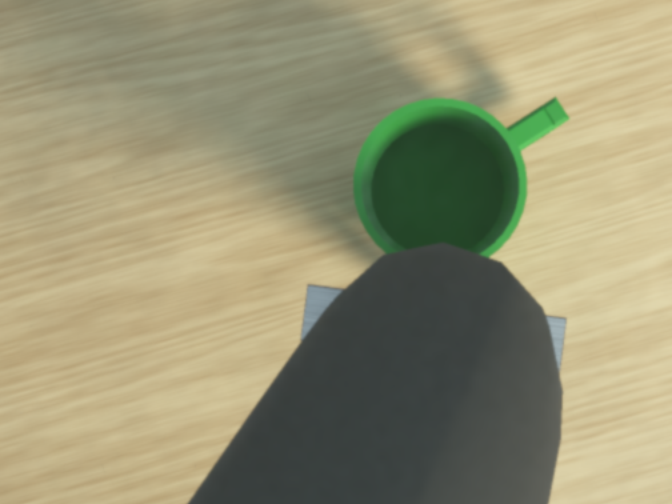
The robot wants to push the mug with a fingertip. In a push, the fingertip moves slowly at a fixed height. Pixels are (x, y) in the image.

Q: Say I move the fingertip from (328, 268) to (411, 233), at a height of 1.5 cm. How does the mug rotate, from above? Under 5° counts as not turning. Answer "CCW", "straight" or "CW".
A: CCW
